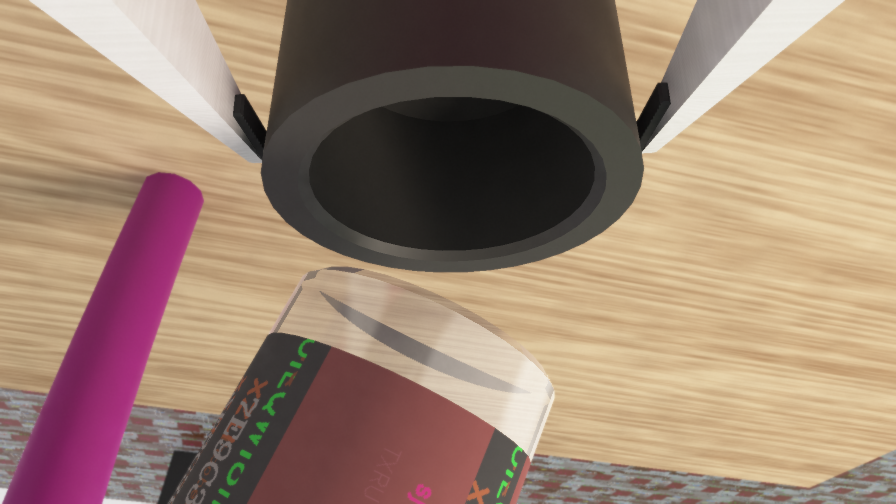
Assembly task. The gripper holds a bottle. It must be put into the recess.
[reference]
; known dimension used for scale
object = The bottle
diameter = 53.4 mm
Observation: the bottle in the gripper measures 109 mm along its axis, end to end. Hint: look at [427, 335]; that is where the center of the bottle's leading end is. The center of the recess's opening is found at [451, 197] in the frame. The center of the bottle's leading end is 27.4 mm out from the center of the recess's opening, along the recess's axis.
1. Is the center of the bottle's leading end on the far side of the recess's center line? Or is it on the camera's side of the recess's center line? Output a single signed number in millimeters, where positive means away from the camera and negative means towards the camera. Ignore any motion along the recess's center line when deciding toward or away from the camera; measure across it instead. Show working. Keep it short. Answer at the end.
Leading end at [427, 335], recess at [451, 197]
Gap along the axis ≈ 27.4 mm
Pushed straight in, it lands at [429, 214]
Its miss has a component of 16.8 px away from the camera
Scale that way ≈ 2.4 px/mm
Offset = 16.8 / 2.4 = 7.0 mm
Answer: 7.0
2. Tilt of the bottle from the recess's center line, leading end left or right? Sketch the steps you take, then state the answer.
Leading end at [427, 335]
30 mm back along its center line: [357, 484]
If it were straight, that would be at [426, 500]
The difference has a component of 69.6 px left
At about 5.69 px/mm, that's 69.6 / 5.69 = 12.2 mm
Its rear end leans asin(12.2 / 30) = 24° that way, so its leading end points right
Answer: Right
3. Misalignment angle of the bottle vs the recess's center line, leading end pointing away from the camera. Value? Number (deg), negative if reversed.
-1
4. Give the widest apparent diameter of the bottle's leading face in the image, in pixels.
255 px
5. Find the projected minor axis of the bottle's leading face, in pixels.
69 px
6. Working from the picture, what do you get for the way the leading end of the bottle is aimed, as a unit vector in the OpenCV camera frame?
[0.41, -0.82, 0.39]
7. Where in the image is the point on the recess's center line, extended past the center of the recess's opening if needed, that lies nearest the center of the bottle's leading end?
[452, 323]
